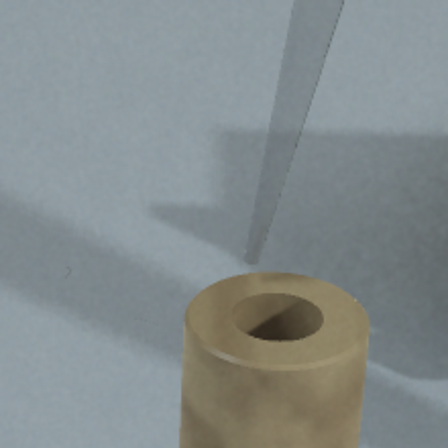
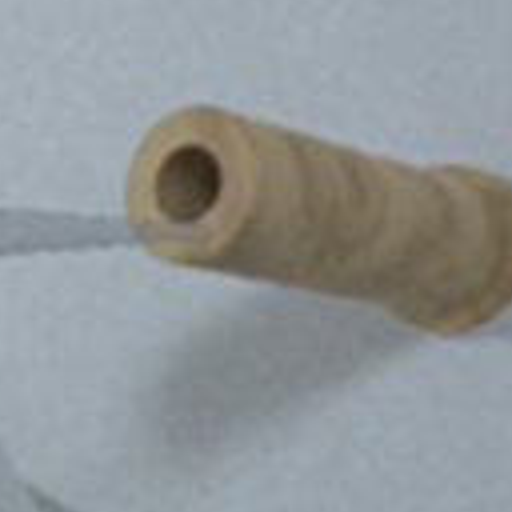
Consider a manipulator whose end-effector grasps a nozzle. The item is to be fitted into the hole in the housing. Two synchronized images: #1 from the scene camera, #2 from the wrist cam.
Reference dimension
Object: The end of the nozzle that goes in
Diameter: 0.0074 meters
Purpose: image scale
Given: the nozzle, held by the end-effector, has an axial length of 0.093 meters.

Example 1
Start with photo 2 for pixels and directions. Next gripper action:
Tilt the nozzle's back end 9 degrees up in the image and 7 degrees toward the camera, pivoting on its tip. Move the nozzle 4.4 mm up in the image and 5.9 mm away from the camera. Then slide it straight in.
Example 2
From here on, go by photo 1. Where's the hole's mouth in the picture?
[277, 316]
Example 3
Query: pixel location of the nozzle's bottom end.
[250, 261]
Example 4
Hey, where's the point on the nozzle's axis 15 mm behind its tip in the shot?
[287, 120]
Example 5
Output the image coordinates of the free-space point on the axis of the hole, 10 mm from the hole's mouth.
[283, 224]
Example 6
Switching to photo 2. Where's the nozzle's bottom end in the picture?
[209, 232]
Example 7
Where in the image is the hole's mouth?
[187, 184]
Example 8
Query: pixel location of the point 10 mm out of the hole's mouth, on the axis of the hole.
[129, 170]
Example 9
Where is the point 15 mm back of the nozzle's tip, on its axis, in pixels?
[102, 232]
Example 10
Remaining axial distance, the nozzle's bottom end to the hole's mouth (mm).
2.0 mm
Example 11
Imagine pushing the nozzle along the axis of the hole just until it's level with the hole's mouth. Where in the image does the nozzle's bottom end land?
[221, 234]
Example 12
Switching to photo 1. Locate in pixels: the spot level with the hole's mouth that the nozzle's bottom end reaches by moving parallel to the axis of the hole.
[249, 279]
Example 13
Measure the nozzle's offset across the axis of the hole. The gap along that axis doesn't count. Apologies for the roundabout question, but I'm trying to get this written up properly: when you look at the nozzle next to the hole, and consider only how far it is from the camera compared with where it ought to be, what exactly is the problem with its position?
It's too far from the camera
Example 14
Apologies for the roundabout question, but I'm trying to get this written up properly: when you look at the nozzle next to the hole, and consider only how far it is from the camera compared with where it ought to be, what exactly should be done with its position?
Move it closer to the camera
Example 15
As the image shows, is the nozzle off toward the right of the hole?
No
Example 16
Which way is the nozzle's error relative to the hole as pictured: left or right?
Left
